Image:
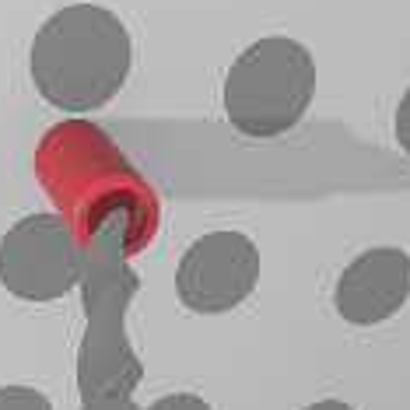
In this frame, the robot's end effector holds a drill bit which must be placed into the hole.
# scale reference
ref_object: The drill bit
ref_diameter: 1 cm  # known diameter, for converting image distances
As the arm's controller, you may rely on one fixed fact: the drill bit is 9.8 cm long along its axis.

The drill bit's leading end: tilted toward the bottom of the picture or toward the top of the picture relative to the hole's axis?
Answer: Up

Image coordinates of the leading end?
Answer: [110, 231]

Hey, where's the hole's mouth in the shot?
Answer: [117, 220]

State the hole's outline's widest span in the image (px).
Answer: 67

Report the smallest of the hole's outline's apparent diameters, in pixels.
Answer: 59

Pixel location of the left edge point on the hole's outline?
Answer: [85, 224]

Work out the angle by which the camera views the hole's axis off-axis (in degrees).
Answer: 29

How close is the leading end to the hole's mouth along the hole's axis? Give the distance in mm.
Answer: 2.2 mm

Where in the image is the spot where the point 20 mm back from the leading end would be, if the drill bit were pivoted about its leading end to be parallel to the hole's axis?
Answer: [145, 282]

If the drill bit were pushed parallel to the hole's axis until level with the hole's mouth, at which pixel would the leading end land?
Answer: [106, 226]
